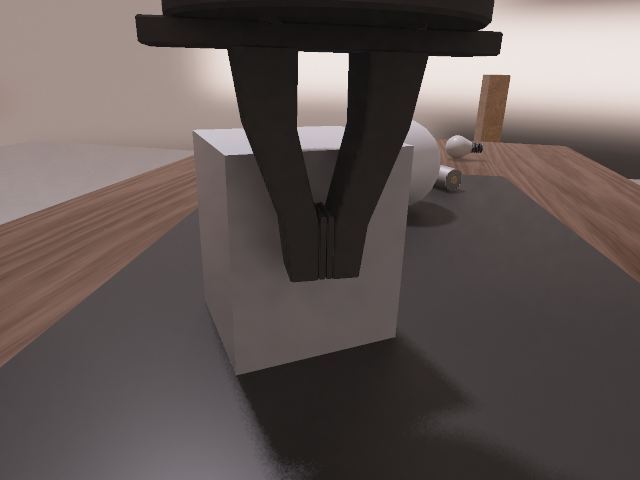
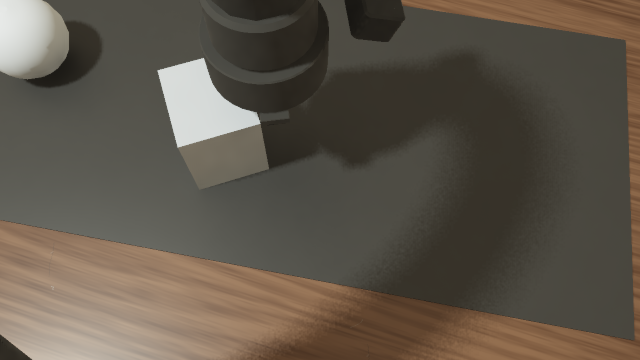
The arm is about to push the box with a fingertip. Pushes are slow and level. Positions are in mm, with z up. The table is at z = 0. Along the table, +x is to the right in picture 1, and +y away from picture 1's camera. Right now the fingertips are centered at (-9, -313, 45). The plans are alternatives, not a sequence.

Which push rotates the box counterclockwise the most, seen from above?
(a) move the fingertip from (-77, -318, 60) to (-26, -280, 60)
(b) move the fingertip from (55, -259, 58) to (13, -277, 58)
(a)

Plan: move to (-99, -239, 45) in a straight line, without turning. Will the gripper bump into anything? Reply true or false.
true

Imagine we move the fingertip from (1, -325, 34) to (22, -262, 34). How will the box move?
It slides, and turns counterclockwise by about 35° (seen from above).

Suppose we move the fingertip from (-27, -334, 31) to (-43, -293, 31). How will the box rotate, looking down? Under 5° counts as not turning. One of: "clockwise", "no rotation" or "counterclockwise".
clockwise
